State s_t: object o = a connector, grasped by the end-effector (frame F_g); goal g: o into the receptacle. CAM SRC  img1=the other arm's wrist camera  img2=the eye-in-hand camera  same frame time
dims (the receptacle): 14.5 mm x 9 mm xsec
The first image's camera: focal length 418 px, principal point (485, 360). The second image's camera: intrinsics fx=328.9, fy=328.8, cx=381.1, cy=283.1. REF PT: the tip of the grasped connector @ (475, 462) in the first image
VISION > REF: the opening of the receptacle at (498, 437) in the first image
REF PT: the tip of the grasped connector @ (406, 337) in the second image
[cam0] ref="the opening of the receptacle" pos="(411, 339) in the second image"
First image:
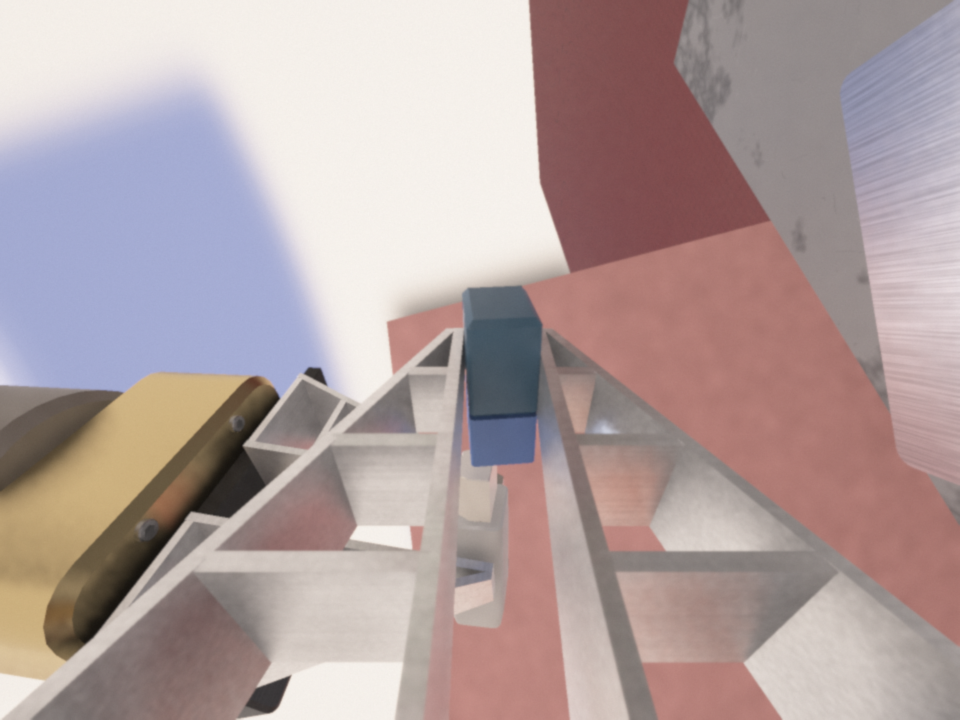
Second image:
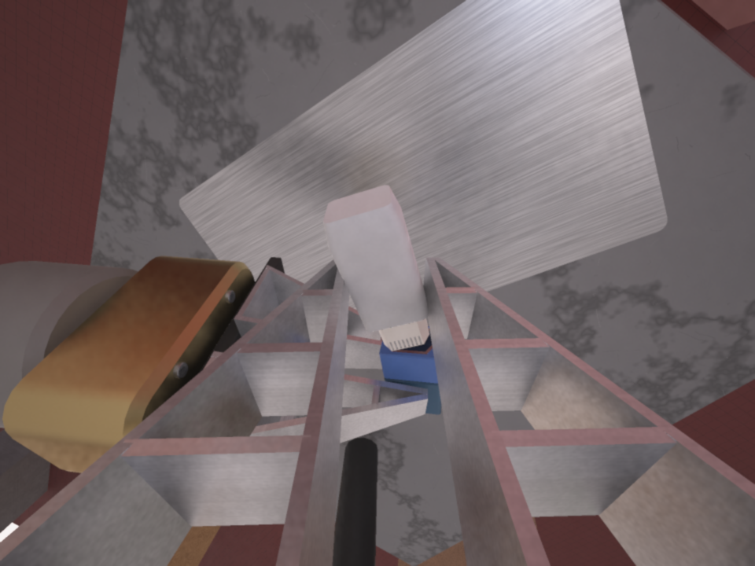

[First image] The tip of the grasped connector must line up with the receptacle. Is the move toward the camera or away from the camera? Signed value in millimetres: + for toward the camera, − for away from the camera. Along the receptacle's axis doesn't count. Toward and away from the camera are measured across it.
-1
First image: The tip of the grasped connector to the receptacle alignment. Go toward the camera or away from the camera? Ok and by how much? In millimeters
Away, 1 mm
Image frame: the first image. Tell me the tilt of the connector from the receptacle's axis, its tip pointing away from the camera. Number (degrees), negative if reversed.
10.0
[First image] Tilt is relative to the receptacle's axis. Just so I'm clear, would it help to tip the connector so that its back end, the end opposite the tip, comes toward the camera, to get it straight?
No
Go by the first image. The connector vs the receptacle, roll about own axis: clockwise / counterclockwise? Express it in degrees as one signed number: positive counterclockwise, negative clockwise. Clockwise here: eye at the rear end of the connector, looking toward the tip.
13.0
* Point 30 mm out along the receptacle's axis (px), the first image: (497, 523)
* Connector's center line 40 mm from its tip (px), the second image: (364, 222)
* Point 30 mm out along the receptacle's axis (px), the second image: (404, 266)
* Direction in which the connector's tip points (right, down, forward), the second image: [0.29, 0.76, 0.58]
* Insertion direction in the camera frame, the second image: [0.12, 0.77, 0.63]
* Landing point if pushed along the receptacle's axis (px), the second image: (408, 353)
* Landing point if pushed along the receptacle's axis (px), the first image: (475, 439)
